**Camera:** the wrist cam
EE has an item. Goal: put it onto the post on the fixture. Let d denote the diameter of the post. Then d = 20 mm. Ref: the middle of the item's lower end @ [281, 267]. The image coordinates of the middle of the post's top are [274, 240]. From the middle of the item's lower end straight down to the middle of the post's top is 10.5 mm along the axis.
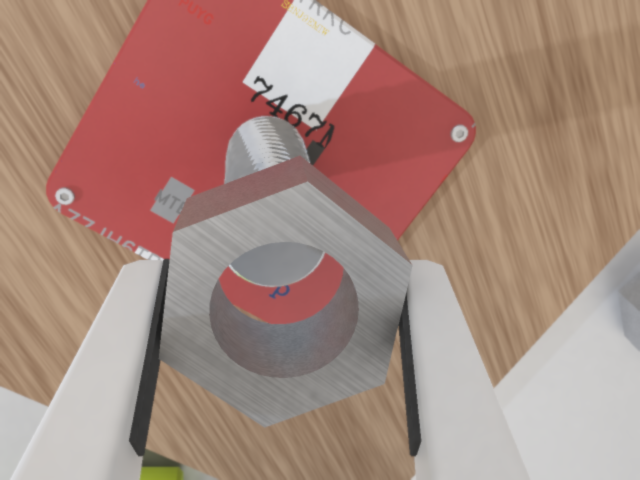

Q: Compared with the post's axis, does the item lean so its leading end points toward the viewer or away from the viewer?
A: away
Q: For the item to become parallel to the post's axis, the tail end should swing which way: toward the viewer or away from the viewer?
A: away
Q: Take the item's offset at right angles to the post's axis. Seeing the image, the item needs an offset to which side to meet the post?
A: The left
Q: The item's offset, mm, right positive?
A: 0.7 mm
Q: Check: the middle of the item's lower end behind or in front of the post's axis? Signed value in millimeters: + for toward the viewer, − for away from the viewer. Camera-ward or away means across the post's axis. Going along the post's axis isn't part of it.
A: -0.1
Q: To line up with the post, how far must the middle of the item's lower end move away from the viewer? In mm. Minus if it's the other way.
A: -0.1
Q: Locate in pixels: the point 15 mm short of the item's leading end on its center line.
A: [284, 306]
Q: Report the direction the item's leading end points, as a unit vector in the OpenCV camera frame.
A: [-0.09, -0.32, 0.94]
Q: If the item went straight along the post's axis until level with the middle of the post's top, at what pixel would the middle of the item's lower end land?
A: [278, 240]
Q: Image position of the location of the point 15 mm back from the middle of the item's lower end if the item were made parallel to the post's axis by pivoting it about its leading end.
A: [285, 315]
